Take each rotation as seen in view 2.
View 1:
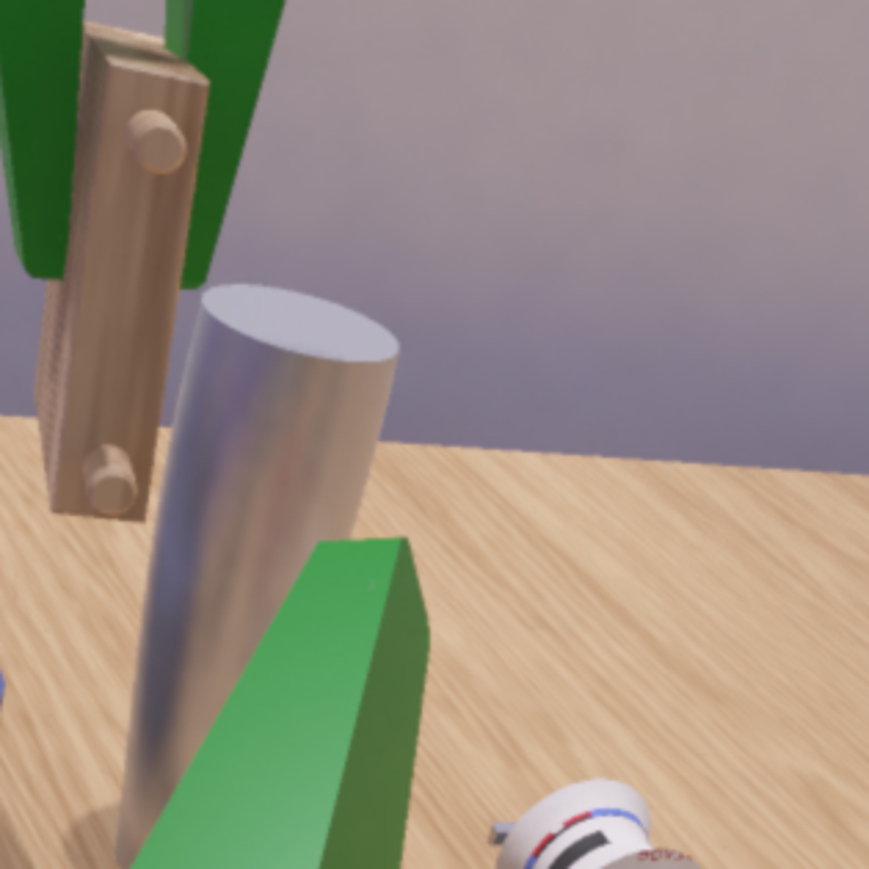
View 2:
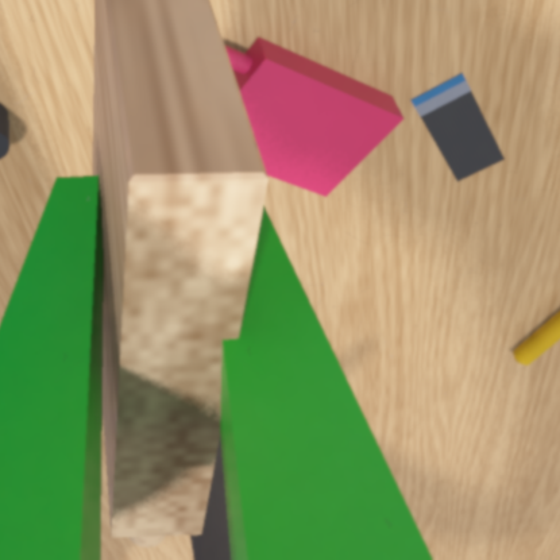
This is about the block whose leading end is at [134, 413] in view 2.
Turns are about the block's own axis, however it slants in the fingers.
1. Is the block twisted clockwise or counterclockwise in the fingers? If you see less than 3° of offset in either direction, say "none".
Counterclockwise

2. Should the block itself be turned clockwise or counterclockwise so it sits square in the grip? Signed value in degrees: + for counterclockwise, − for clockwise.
-4
